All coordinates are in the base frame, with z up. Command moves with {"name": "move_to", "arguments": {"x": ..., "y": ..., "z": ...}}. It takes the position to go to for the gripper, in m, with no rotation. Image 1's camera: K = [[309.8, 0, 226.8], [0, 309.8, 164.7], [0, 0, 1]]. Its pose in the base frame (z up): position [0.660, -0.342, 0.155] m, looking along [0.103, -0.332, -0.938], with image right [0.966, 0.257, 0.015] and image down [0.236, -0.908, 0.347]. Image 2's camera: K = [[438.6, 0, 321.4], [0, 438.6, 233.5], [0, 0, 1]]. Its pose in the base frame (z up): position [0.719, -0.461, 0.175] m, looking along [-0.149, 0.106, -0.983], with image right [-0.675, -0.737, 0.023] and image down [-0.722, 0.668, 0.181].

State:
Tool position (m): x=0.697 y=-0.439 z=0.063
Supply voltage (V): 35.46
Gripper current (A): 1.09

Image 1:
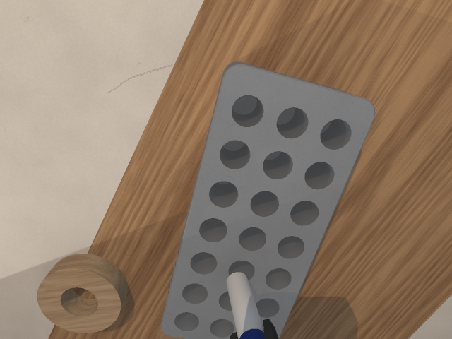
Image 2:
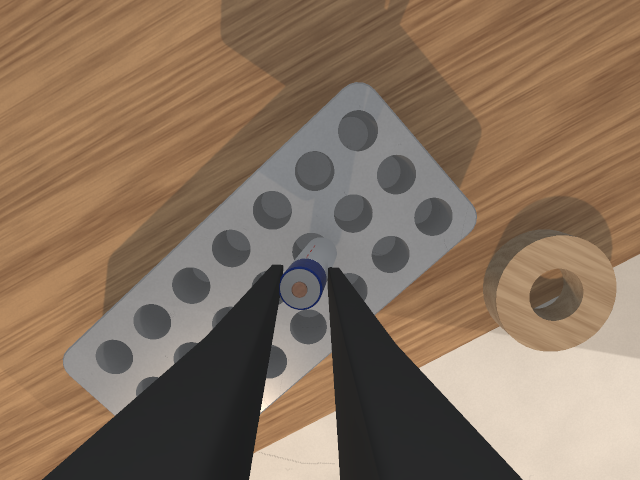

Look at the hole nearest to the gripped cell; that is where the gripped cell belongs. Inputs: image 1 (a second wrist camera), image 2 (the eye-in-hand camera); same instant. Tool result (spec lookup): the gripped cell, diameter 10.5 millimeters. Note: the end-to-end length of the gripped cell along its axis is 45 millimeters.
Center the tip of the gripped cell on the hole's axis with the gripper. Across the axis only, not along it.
{"name": "move_to", "arguments": {"x": 0.699, "y": -0.436, "z": 0.063}}

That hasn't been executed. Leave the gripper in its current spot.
{"name": "move_to", "arguments": {"x": 0.697, "y": -0.439, "z": 0.063}}
